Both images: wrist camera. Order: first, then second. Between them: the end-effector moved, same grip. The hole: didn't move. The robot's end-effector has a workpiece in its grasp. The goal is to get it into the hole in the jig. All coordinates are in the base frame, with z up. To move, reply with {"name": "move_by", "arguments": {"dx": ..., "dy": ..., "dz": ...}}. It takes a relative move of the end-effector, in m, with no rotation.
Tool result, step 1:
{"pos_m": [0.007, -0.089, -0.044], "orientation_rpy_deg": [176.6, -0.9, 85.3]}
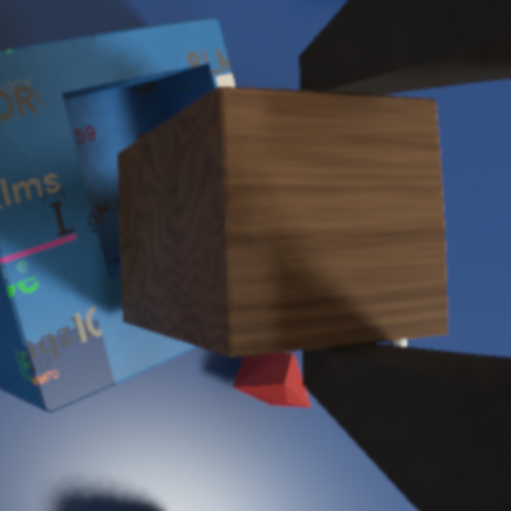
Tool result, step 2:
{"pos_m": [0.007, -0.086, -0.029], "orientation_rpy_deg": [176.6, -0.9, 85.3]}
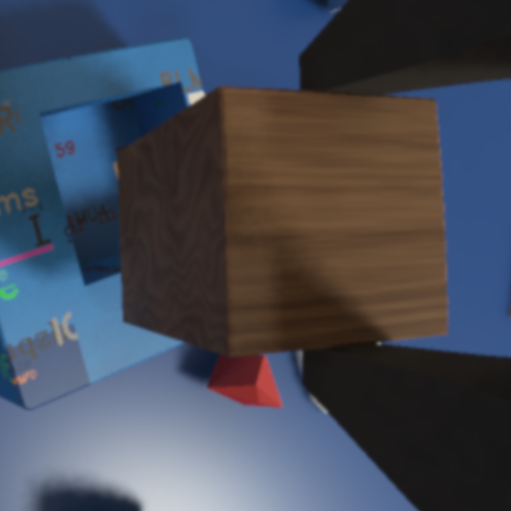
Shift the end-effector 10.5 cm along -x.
{"name": "move_by", "arguments": {"dx": -0.105, "dy": 0.000, "dz": 0.000}}
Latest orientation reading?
[176.6, -0.9, 85.3]
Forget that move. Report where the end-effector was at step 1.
[0.007, -0.089, -0.044]
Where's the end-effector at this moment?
[0.007, -0.086, -0.029]
